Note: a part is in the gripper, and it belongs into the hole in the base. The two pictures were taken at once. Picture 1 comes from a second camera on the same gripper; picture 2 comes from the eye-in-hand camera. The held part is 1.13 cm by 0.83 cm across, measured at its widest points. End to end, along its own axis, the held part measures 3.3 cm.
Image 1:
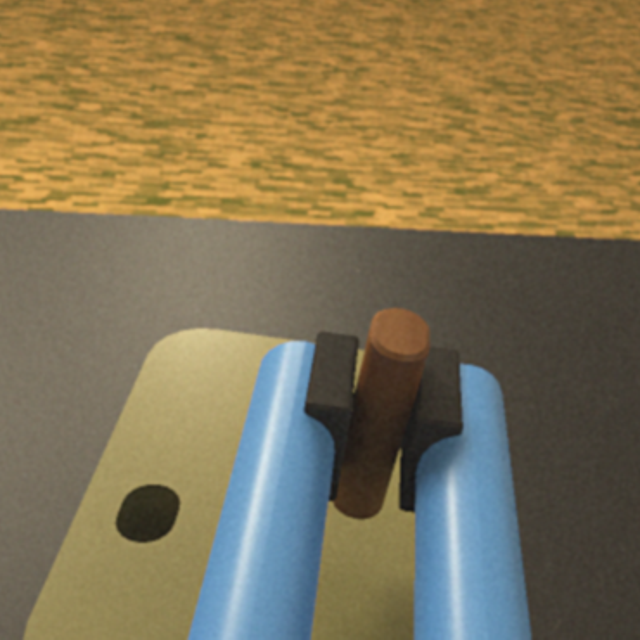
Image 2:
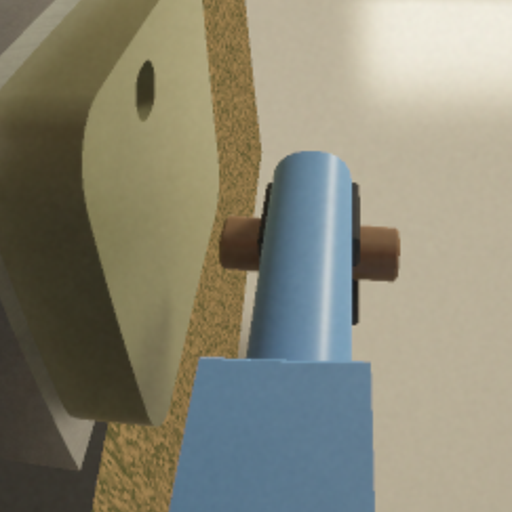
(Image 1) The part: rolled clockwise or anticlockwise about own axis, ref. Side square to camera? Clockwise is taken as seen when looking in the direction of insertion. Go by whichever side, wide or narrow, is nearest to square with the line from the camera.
Anticlockwise

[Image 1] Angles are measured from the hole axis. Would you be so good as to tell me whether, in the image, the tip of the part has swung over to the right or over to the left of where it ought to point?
It has swung 3° over to the left.

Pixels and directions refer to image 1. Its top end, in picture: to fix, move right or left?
left

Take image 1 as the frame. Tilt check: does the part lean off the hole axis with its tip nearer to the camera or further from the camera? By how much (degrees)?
Further, 3 degrees

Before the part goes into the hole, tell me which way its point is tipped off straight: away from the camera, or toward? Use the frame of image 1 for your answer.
Away

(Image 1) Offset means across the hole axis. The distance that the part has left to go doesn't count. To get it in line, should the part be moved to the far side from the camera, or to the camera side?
To the far side from the camera, 3.1 mm.

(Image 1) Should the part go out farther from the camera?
Yes
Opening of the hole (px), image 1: [148, 512]
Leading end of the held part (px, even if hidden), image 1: [357, 493]
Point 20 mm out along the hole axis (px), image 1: [151, 417]
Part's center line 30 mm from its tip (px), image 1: [397, 346]
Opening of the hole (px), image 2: [145, 90]
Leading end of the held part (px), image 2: [223, 241]
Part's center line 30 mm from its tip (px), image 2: [382, 253]
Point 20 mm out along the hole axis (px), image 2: [263, 90]
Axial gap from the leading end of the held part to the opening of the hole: 10.3 mm
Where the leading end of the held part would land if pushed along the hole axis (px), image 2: [170, 239]
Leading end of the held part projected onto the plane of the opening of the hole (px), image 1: [348, 539]

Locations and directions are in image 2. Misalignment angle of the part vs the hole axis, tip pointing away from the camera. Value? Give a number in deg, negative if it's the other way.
0
